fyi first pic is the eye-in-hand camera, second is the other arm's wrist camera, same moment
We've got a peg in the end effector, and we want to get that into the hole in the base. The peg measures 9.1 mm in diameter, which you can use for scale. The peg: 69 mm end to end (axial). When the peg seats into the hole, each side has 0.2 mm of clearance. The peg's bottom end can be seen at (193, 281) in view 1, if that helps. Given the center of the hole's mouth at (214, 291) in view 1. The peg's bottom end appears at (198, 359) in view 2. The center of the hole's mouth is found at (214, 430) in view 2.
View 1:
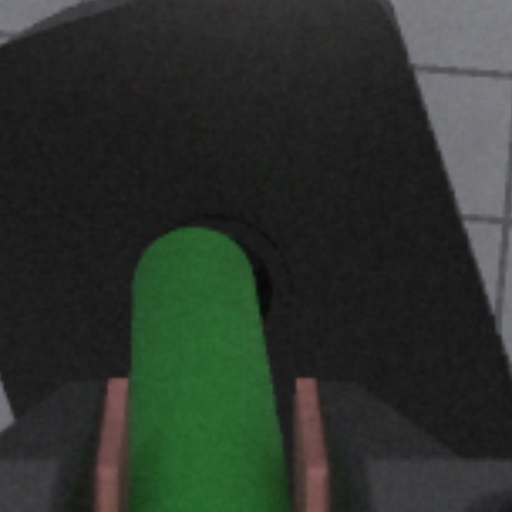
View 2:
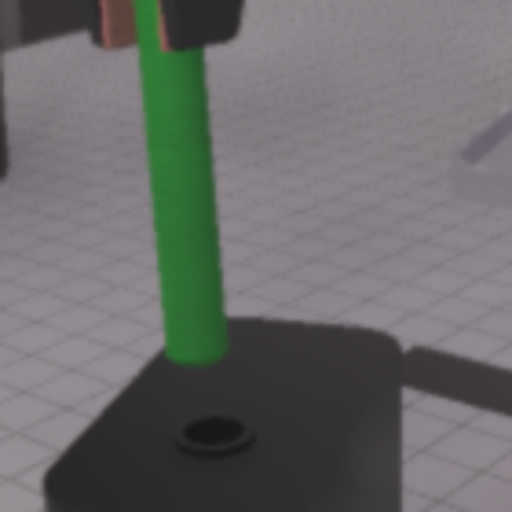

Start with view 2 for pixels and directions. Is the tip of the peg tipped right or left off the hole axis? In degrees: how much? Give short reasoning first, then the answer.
Tip at (198, 359)
30 mm back along its center line: (180, 155)
If it were straight, that would be at (186, 160)
The difference has a component of 5.7 px left
At about 7.2 px/mm, that's 5.7 / 7.2 = 0.8 mm
Its rear end leans asin(0.8 / 30) = 2° that way, so its tip points right
=> Right, 2°
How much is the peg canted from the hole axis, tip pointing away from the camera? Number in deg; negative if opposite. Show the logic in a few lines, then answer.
If it were straight, the peg would be seen about 66° from end-on
It's seen about 73° from end-on
Its rear end leans 73 - 66 = 7° away from the camera, so its tip points towards the camera
=> -7
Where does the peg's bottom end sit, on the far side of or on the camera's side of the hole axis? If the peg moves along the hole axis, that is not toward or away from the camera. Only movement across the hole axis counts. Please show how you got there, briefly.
View 2: tip at (198, 359), hole at (214, 430)
View 1: tip at (193, 281), hole at (214, 291)
Let g be the gap along the axis, d the offset away from view 2's camera, and s the offset to the right in view 2
s ≈ -1.7 mm
In view 2 it looks 10.4 mm out along the axis: 0.9 g + 0.44 d = 10.4
In view 1 it looks -1.8 mm across the axis (right is positive): 0.84 d - 0.55 s = -1.8
Solving: g = 13.1 mm, d = -3.3 mm
=> Camera's side
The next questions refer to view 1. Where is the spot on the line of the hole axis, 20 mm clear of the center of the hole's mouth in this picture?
(197, 348)
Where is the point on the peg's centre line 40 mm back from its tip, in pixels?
(206, 466)
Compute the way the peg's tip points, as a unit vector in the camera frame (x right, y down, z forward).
[-0.03, -0.13, 0.99]
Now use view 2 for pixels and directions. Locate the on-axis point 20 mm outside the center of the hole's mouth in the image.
(206, 306)
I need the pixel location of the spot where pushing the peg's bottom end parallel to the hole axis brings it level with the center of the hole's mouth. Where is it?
(203, 441)
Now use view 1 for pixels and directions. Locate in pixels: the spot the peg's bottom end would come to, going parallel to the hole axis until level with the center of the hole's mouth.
(205, 248)
